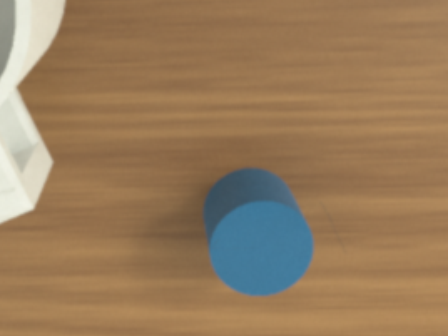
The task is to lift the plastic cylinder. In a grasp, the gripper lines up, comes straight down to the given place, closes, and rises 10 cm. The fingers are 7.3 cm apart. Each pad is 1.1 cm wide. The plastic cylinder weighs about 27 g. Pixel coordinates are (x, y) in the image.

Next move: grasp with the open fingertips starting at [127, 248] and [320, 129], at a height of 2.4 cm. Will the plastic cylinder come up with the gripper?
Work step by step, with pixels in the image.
Way in: clear.
The fingers overlap it by 1.1 cm from their tips.
They meet a corner or a slope.
That's too steep for friction to hold.
Answer: No
